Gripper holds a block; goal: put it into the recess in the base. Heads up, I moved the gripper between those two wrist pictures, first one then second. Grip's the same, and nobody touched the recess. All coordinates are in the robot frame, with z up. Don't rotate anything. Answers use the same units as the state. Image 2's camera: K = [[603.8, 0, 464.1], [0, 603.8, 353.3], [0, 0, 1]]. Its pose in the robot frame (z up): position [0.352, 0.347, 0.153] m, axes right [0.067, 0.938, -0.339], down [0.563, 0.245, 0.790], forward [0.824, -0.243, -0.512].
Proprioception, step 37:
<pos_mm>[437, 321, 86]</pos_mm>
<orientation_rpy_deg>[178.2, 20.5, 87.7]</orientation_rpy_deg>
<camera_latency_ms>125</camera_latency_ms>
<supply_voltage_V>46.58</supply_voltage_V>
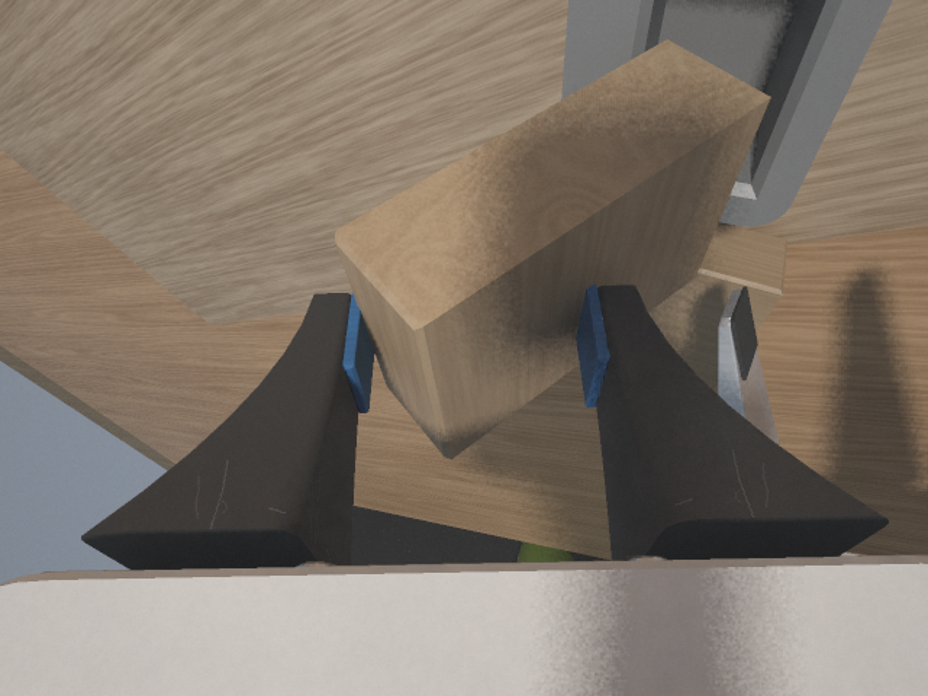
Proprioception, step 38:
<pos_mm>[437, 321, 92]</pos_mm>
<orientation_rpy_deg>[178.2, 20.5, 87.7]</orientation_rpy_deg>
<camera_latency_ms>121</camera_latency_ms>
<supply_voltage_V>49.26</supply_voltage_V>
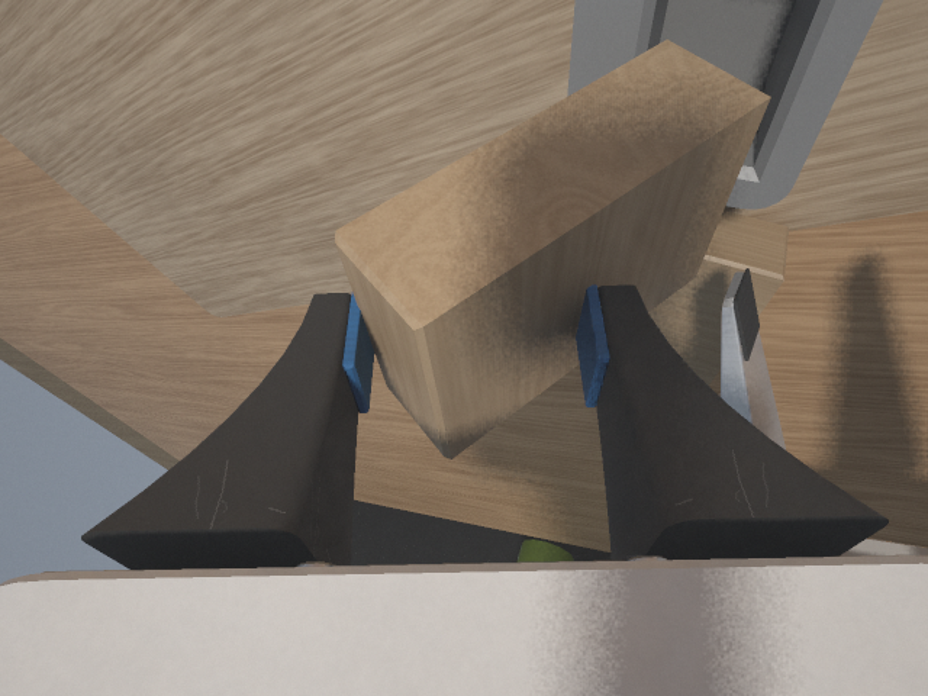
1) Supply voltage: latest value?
49.26 V
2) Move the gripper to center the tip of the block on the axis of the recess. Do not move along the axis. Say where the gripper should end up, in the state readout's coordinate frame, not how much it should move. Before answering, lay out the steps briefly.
Now at [437, 321, 92]
Move by [-18, 0, 0]
x: 437 - 18 = 419
y: 321 + 0 = 321
z: 92 + 0 = 92
Answer: [419, 321, 92]
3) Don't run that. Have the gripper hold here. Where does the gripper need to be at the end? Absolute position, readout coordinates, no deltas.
[437, 321, 92]
